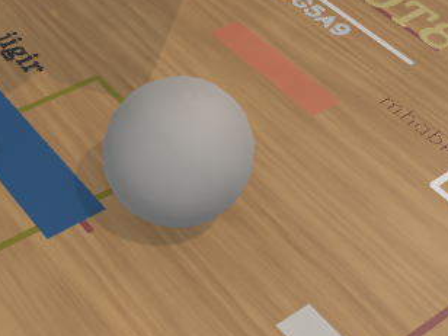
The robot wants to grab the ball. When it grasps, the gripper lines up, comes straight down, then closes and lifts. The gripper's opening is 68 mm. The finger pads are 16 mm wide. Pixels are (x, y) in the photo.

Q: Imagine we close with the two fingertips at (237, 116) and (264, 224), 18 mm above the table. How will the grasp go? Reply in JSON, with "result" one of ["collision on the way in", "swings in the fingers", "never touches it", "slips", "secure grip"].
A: {"result": "slips"}
